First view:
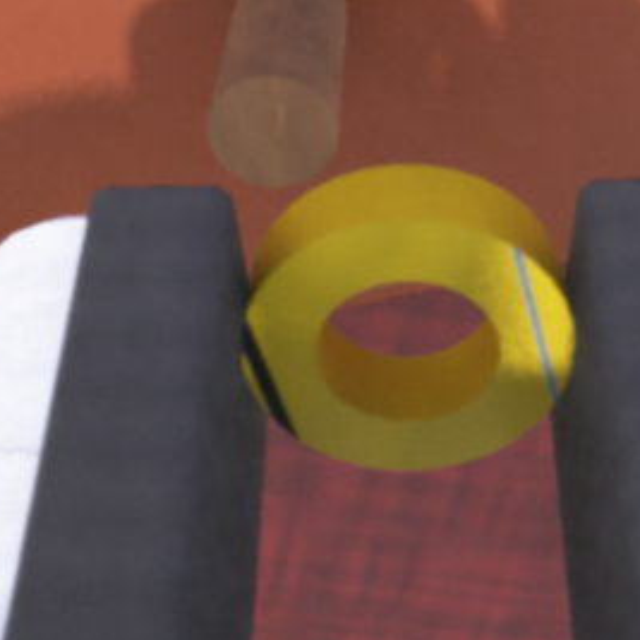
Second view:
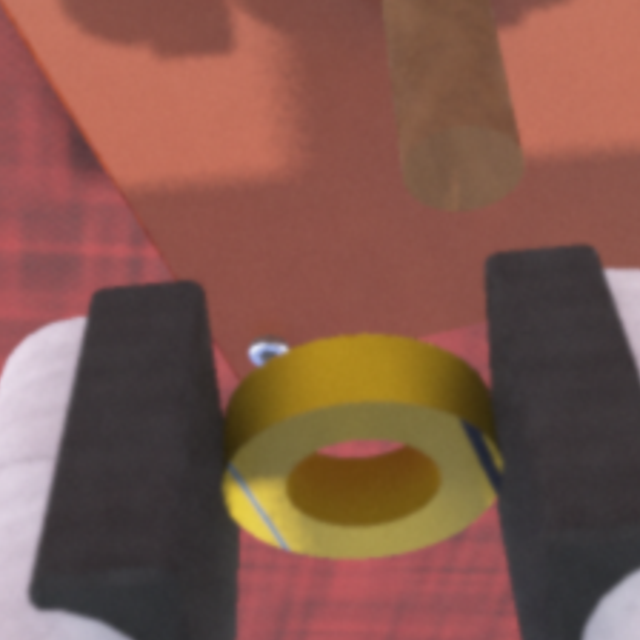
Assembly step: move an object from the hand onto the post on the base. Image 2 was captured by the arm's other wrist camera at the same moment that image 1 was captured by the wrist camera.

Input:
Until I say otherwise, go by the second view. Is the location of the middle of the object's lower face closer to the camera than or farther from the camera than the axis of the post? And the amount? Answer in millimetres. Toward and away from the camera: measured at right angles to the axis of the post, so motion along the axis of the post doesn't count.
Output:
Farther, 1 mm
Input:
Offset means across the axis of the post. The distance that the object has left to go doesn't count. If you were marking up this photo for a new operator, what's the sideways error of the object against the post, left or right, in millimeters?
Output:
Left, 9 mm
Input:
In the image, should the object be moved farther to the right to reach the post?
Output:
Yes
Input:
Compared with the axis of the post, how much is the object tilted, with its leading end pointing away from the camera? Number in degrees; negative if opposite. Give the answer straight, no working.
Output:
0
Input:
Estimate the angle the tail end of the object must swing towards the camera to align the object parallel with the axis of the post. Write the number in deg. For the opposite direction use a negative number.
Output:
0
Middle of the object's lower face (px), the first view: [407, 291]
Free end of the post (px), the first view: [272, 133]
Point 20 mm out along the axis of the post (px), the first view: [242, 322]
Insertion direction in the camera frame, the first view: [-0.01, -0.53, 0.85]
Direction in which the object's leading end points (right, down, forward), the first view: [-0.01, -0.53, 0.85]
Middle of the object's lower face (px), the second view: [358, 414]
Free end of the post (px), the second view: [463, 169]
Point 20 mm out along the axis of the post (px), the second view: [501, 396]
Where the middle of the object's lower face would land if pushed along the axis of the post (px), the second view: [341, 194]
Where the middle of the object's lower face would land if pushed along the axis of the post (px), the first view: [404, 112]
